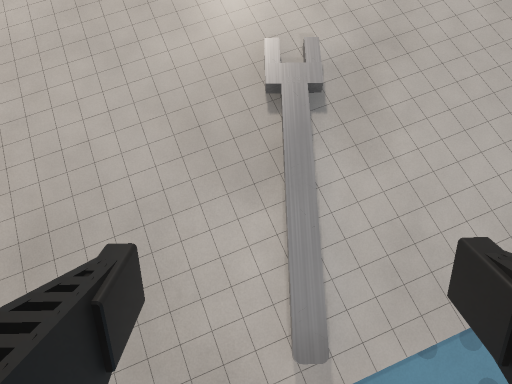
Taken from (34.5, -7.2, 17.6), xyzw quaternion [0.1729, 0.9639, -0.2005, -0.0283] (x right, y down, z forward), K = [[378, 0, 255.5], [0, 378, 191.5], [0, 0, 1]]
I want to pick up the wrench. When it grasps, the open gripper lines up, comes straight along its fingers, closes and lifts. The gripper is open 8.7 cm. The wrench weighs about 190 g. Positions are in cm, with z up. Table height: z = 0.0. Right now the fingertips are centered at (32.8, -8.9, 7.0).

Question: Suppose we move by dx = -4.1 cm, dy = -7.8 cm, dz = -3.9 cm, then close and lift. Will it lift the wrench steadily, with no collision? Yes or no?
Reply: No

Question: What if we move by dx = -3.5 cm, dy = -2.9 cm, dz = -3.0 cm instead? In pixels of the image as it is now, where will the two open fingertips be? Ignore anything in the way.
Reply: (233, 187) and (454, 183)

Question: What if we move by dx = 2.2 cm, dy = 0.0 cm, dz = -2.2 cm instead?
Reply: (96, 309) and (361, 305)
